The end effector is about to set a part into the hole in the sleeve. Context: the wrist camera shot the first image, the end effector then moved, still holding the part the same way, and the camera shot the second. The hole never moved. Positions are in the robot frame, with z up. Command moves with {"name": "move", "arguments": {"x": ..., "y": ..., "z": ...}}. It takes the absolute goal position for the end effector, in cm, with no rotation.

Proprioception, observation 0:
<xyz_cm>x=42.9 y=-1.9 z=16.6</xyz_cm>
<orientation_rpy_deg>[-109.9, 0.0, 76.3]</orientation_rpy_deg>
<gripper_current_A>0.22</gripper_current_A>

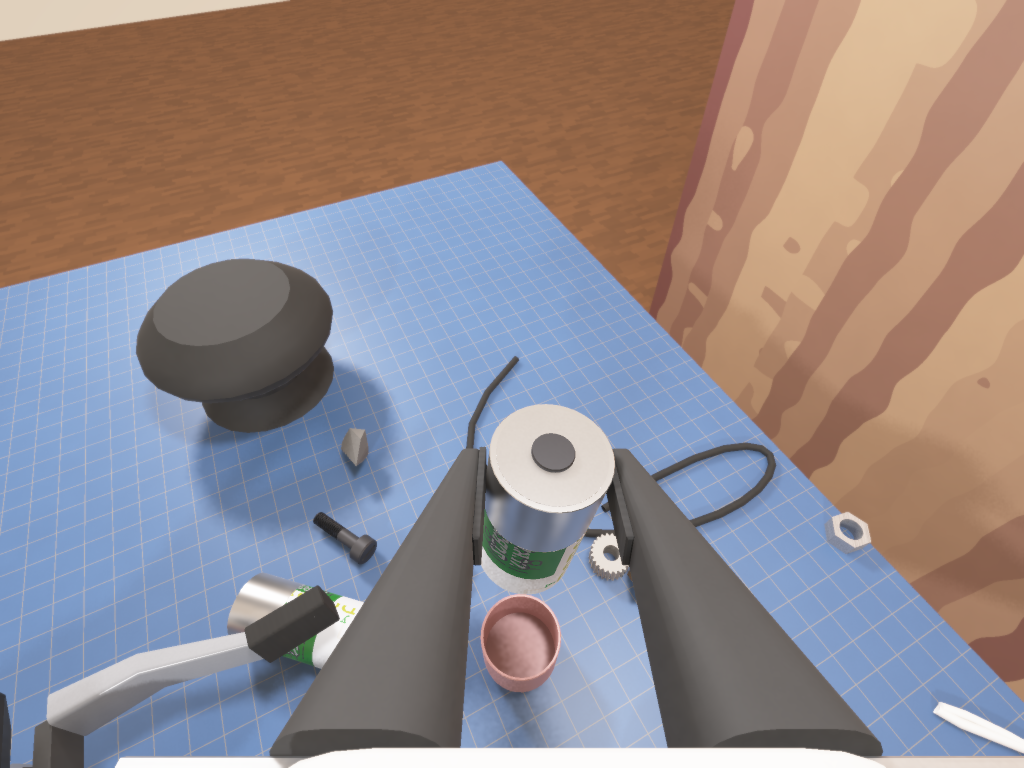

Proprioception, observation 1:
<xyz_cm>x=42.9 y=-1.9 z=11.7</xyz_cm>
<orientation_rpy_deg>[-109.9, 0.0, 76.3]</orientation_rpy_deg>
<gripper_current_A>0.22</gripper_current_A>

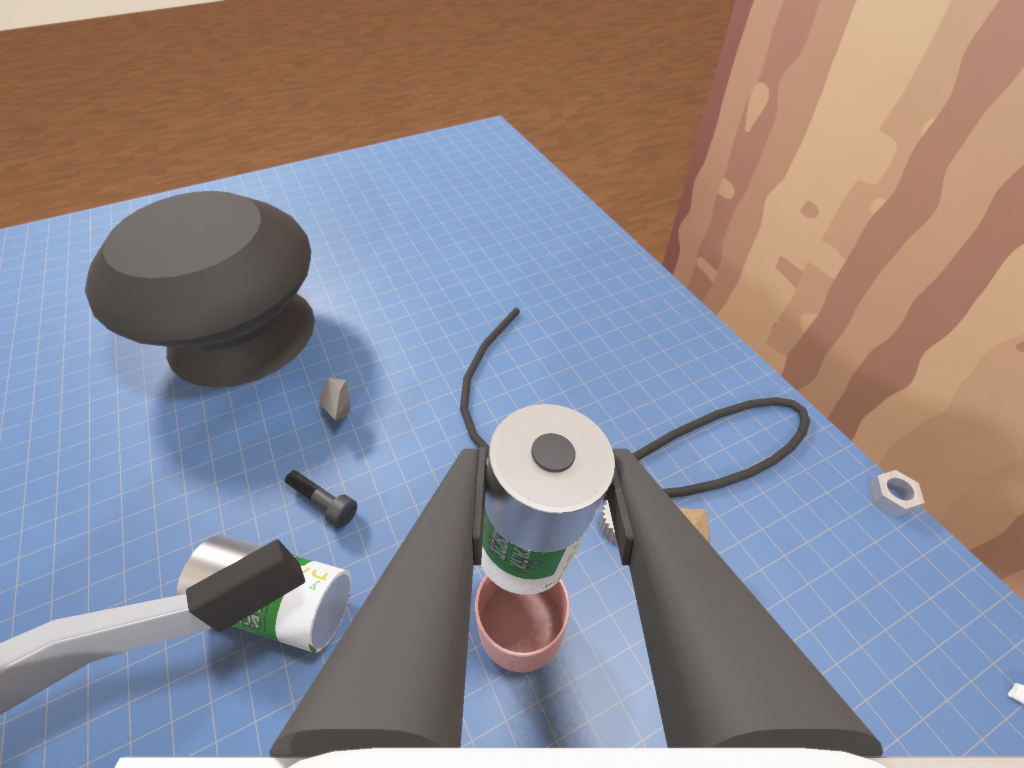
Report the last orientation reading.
[-109.9, 0.0, 76.3]

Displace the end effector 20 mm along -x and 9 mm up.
{"name": "move", "arguments": {"x": 40.9, "y": -1.9, "z": 12.6}}
